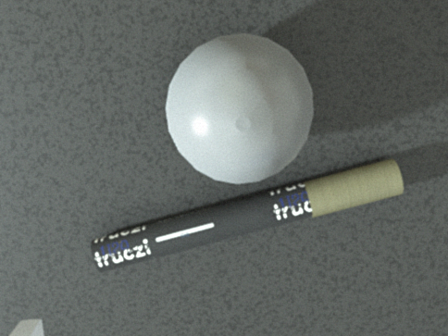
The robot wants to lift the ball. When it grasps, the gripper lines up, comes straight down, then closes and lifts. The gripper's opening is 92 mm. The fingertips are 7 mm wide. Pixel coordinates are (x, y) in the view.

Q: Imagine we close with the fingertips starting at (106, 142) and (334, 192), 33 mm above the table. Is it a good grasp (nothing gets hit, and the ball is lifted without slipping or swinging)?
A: No.
